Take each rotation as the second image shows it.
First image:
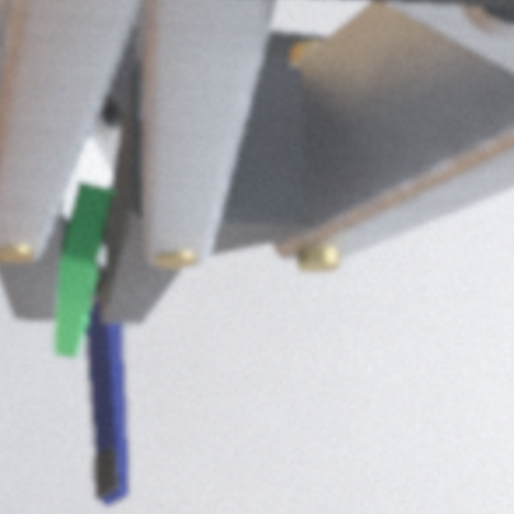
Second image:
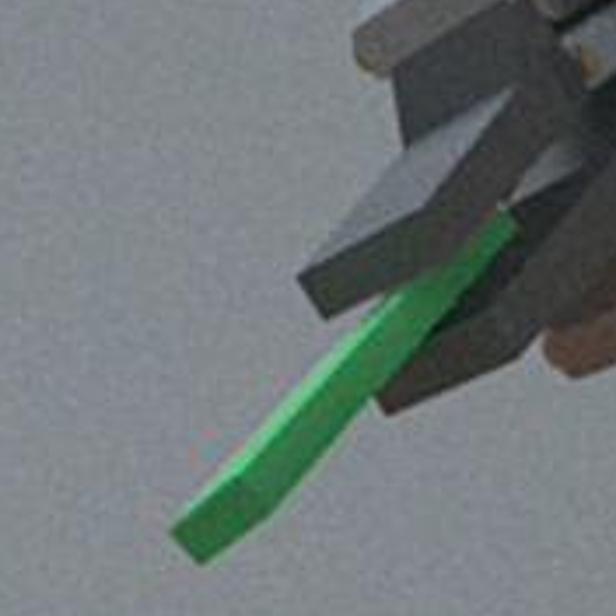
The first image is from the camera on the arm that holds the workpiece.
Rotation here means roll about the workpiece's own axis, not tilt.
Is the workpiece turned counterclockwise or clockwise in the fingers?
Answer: counterclockwise
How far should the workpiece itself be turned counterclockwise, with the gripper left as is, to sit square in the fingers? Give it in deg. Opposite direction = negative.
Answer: -11
